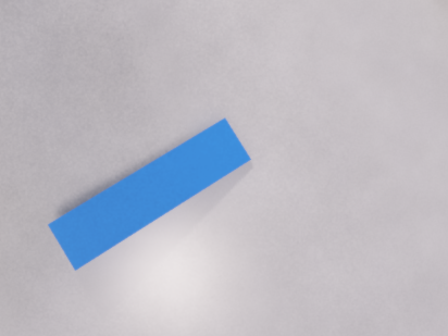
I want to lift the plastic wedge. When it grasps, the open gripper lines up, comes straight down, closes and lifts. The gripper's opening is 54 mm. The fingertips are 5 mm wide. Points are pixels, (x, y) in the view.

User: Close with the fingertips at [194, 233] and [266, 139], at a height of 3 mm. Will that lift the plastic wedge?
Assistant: No
